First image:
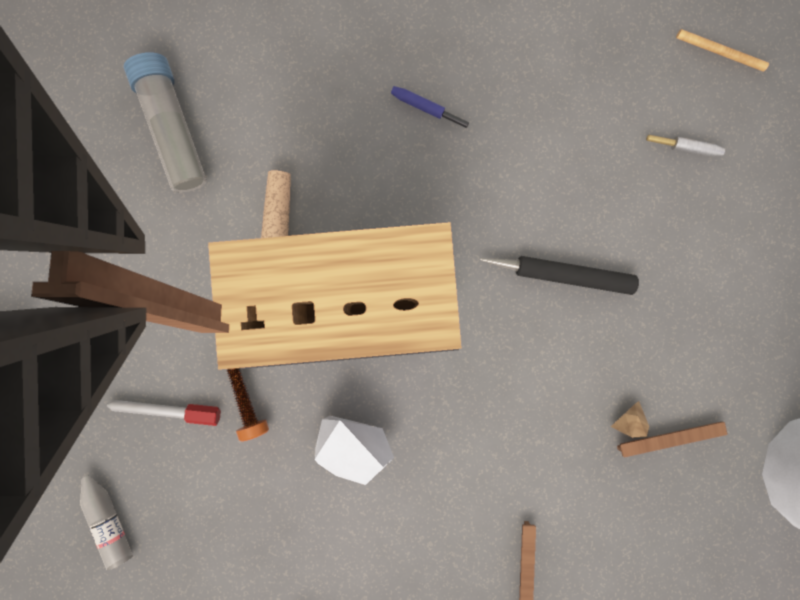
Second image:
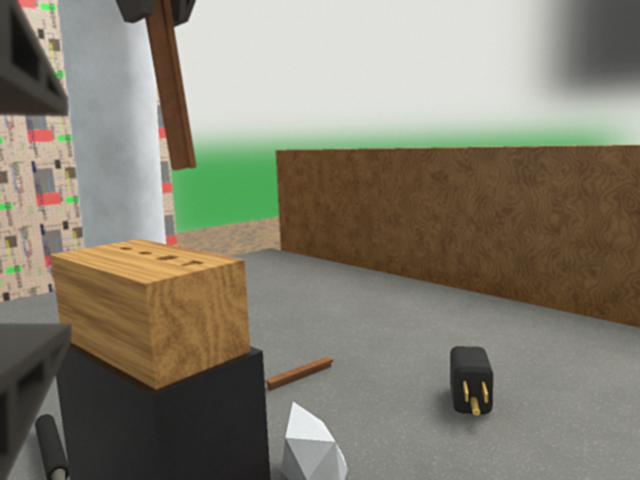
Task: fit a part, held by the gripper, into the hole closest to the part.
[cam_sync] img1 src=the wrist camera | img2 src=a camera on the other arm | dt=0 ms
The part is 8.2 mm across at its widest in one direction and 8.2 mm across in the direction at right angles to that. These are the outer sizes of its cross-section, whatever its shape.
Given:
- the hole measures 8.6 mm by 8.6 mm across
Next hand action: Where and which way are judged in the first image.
Swing the part's back end 3.7° right and 7.2° down in the image, pivoting on its leading end. Twist it 5.4° counterclockwise, as seen from its back end. Then push it straight in.
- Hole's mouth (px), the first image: (252, 317)
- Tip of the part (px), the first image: (216, 318)
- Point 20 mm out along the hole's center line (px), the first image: (235, 318)
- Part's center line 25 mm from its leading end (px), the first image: (176, 306)
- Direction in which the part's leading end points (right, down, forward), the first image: [0.05, 0.15, 0.99]
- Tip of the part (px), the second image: (182, 168)
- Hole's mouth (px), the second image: (190, 263)
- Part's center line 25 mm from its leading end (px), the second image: (171, 104)
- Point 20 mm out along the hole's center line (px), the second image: (186, 215)
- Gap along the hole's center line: 0.039 m
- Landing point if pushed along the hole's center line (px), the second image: (190, 263)
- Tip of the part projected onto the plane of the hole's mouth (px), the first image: (252, 317)
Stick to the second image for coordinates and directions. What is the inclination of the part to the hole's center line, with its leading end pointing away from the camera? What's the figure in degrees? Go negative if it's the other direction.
6.6
